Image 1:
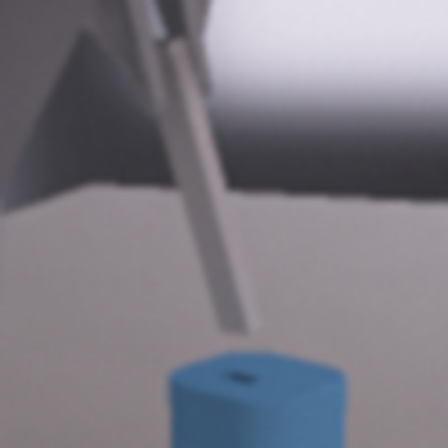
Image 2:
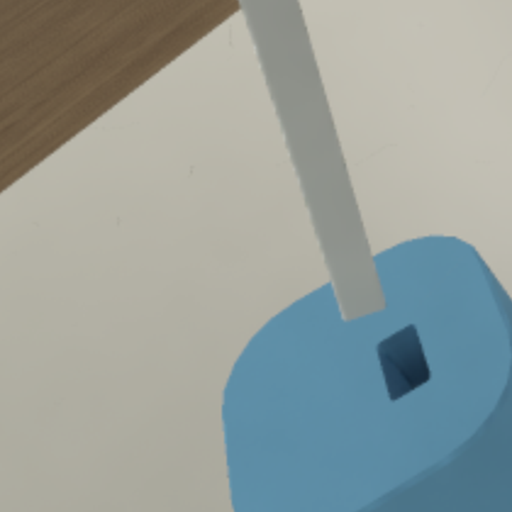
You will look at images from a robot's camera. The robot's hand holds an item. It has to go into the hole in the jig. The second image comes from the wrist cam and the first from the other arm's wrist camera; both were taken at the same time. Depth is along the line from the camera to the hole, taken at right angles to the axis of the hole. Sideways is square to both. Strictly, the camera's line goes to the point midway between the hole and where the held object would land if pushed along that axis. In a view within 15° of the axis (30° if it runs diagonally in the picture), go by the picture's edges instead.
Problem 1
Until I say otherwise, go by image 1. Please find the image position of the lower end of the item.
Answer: (241, 329)

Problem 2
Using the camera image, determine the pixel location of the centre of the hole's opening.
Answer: (238, 377)

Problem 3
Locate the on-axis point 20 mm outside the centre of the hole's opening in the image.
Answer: (238, 296)

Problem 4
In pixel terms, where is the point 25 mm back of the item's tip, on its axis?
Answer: (213, 230)

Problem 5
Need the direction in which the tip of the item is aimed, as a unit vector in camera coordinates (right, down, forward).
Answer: [0.26, 0.81, 0.52]

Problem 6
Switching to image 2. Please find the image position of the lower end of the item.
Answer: (357, 285)

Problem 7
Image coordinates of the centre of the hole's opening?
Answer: (403, 361)

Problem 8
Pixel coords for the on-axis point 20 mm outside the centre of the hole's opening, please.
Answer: (316, 262)

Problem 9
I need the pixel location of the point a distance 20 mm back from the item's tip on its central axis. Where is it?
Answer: (319, 160)

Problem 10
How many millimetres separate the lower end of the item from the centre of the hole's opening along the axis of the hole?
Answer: 13 mm

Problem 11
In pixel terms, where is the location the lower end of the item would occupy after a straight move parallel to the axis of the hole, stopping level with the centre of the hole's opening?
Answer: (409, 345)

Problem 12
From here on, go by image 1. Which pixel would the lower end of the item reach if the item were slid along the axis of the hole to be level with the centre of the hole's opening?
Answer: (240, 380)

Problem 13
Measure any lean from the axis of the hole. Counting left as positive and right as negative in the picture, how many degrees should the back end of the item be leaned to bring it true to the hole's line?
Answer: -15°

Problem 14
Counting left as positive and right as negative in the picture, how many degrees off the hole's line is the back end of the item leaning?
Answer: 15°

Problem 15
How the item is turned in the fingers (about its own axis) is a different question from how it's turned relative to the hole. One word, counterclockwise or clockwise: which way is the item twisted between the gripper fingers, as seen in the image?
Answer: counterclockwise

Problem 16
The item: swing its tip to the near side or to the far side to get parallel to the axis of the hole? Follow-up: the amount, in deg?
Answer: 10 deg to the near side

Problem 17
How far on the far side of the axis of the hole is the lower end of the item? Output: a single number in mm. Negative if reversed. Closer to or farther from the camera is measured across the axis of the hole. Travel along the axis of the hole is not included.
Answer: -2

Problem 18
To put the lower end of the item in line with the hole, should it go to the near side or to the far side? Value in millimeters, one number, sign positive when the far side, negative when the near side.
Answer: 2
